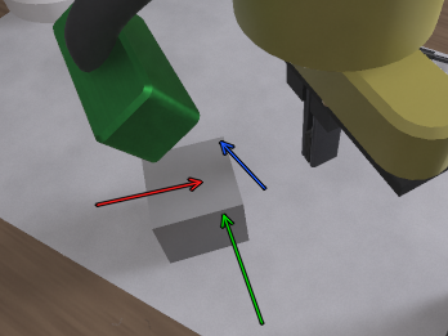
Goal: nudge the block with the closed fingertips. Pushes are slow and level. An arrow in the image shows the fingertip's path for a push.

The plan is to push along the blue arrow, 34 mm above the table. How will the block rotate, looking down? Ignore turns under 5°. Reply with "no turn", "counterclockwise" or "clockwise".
counterclockwise
